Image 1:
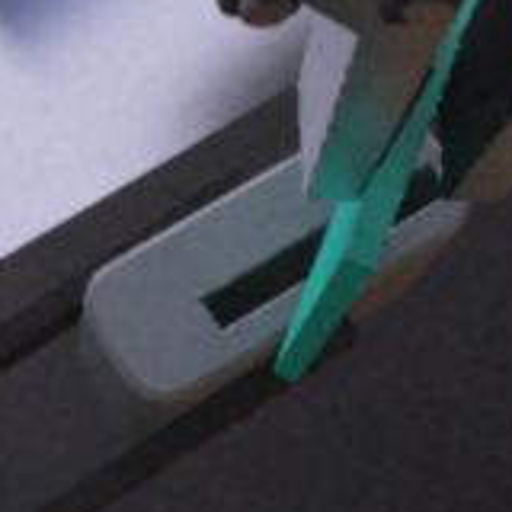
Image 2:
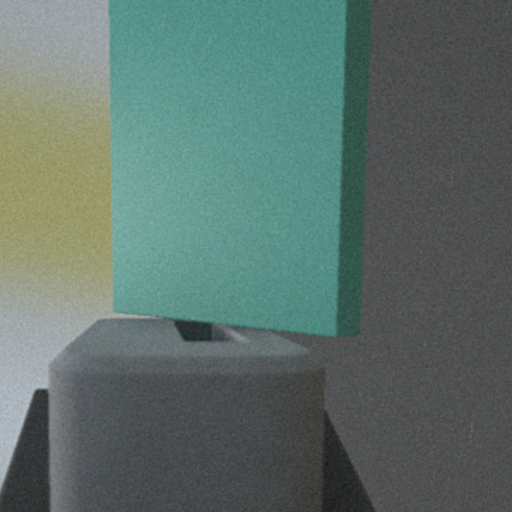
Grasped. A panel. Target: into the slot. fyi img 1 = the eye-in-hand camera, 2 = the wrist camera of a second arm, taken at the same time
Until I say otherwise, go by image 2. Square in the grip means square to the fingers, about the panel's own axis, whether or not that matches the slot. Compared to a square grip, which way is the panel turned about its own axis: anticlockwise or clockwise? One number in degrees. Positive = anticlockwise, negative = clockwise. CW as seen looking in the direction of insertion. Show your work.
Across its leading end, its midline runs from x=206, y=322 to x=229, y=321
Square in the fingers, that would run from x=210, y=323 to x=224, y=320
So it's rolled about 23° clockwise
So: -23

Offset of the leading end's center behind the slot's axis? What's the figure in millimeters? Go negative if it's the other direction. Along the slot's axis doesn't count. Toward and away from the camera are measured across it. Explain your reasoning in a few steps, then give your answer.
Image 2: leading end at x=217, y=322, slot at x=202, y=327
Image 1: leading end at x=330, y=256, slot at x=327, y=245
Let g be the gap along the axis, d the offset away from image 2's camera, and s the offset to the right in image 2
s ≈ 2.2 mm
In image 2 it looks 0.8 mm out along the axis: 1.0 g + 0.06 d = 0.8
In image 1 it looks -1.4 mm out along the axis: 0.39 g + 0.8 d - 0.45 s = -1.4
Solving: g = 0.9 mm, d = -0.9 mm
So: -0.9

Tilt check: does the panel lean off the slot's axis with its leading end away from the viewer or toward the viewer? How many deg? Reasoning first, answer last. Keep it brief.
If it were straight, the panel would be seen about 87° from end-on
It's seen about 85° from end-on
Its tail end leans 87 - 85 = 2° toward the viewer, so its leading end points away from the viewer
So: away, 2°

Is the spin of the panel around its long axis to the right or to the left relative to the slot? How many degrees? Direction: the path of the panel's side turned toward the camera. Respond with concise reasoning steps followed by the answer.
Across its leading end, its midline runs from x=206, y=322 to x=229, y=321
Matched to the slot, that would run from x=202, y=322 to x=232, y=321
So it's rolled about 36° to the right
So: right, 36°
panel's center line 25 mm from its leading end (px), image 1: x=358, y=207
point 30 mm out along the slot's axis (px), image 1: x=368, y=181
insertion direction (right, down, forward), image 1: [-0.03, 0.24, 0.97]
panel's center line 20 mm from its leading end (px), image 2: x=218, y=179
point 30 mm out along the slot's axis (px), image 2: x=203, y=115
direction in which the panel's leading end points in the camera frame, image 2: [0.01, 0.99, 0.16]
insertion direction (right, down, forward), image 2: [0.00, 0.99, 0.12]
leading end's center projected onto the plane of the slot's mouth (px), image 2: x=217, y=328
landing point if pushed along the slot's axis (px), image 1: x=329, y=257

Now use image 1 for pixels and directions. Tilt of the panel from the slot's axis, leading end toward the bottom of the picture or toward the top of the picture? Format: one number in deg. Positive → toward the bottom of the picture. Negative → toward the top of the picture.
-1

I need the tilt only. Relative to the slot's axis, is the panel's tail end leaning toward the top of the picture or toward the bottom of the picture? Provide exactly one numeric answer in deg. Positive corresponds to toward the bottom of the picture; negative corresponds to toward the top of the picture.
1
